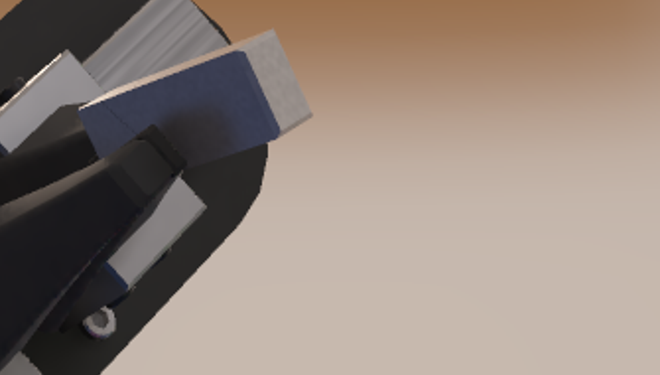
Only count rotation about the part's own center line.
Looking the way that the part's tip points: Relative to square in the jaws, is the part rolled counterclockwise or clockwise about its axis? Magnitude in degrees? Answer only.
counterclockwise, 12°
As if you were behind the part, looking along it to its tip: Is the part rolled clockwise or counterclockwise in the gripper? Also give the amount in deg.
counterclockwise, 12°
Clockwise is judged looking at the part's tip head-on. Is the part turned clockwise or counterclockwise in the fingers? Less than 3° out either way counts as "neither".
clockwise
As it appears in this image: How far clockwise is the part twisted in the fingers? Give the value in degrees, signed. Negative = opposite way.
12
